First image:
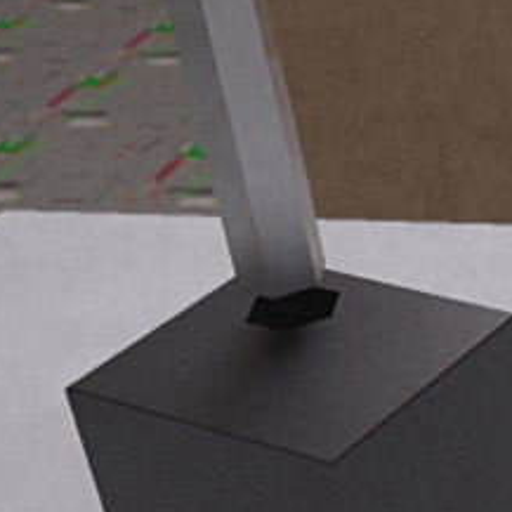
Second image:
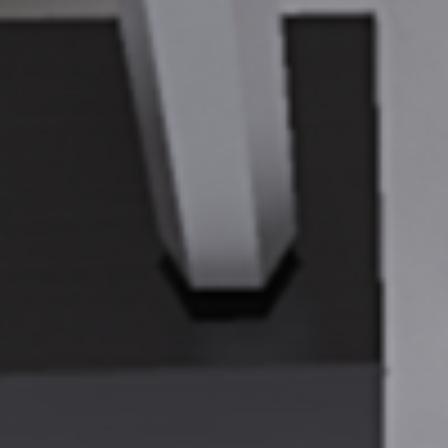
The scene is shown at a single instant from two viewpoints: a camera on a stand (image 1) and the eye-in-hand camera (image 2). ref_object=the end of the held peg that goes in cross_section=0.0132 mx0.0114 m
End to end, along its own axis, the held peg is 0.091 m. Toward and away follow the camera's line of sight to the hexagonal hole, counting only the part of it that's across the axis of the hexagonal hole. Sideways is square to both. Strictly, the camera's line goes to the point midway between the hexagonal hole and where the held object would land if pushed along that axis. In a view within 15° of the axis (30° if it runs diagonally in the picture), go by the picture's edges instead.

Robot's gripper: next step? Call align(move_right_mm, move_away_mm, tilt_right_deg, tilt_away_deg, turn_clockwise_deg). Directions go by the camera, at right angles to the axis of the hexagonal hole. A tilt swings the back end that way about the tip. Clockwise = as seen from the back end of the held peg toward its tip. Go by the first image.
align(0.5, 0.2, 0, 0, 0)
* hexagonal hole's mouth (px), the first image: [293, 307]
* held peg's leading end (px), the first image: [283, 280]
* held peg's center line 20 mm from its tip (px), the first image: [254, 156]
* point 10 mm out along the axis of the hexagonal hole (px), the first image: [279, 247]
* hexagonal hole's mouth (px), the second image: [229, 264]
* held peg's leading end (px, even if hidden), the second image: [228, 237]
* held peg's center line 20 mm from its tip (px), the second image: [215, 134]
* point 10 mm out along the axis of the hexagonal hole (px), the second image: [223, 217]
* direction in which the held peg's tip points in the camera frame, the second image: [-0.01, 0.45, 0.89]
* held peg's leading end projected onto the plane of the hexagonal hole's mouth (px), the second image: [231, 259]
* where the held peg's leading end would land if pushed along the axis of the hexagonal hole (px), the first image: [290, 308]
